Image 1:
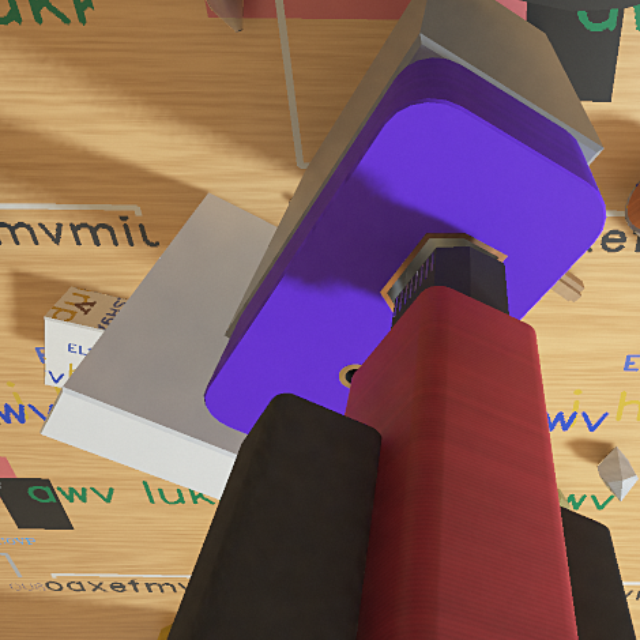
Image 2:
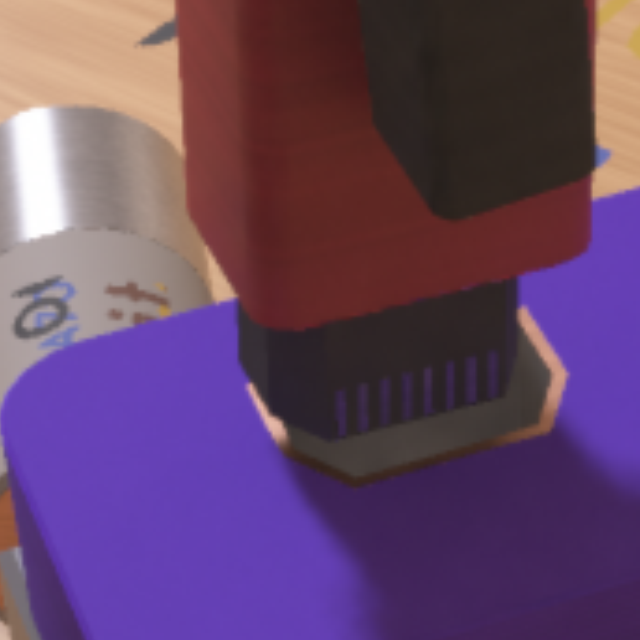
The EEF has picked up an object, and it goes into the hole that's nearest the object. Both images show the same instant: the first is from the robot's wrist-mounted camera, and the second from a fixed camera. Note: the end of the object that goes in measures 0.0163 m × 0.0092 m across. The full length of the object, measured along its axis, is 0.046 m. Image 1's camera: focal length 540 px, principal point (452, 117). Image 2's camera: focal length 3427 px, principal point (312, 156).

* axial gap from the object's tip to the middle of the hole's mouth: 2 mm
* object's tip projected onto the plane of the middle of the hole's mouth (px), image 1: (444, 273)
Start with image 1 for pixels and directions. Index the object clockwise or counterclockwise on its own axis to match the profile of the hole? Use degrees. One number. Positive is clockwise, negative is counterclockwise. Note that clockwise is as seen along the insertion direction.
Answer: 1
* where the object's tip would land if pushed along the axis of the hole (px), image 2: (391, 408)
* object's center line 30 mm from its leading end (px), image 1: (432, 535)
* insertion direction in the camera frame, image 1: [0.01, -0.43, 0.90]
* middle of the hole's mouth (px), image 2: (419, 402)
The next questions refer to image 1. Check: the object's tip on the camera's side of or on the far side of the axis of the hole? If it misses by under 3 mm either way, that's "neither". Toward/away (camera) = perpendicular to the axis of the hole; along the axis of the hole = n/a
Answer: neither
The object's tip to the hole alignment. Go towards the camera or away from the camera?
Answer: away
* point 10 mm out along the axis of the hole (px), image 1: (434, 336)
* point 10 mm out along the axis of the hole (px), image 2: (410, 276)
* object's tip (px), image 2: (389, 378)
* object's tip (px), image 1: (444, 285)
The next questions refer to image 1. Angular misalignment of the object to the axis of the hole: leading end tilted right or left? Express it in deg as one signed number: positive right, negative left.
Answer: 1
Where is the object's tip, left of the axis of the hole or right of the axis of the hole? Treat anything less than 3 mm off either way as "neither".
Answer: neither
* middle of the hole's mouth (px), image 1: (437, 281)
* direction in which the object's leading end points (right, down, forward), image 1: [0.02, -0.48, 0.88]
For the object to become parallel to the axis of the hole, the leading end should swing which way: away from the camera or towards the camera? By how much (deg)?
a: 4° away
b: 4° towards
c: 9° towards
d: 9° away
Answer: a
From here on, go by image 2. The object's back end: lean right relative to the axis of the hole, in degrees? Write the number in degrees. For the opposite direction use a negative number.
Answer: 3
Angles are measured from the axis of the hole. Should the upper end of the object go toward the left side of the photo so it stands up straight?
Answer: Yes
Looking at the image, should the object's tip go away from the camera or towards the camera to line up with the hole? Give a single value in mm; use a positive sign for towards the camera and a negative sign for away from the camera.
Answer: 0
